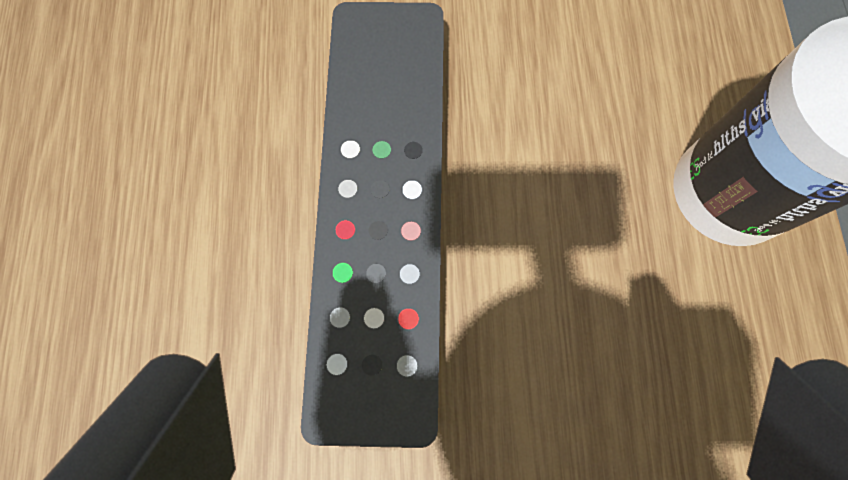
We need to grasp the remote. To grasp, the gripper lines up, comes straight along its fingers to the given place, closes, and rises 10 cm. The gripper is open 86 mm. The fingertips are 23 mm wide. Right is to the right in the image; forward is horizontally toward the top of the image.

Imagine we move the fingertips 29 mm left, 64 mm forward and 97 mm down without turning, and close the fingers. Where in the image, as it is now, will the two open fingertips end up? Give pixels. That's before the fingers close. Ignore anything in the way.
(259, 218) and (495, 219)

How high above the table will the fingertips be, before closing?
20 mm

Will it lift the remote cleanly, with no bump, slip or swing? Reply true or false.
true

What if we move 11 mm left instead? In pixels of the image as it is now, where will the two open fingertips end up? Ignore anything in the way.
(161, 413) and (691, 417)

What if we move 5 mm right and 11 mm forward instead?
(263, 344) and (779, 348)
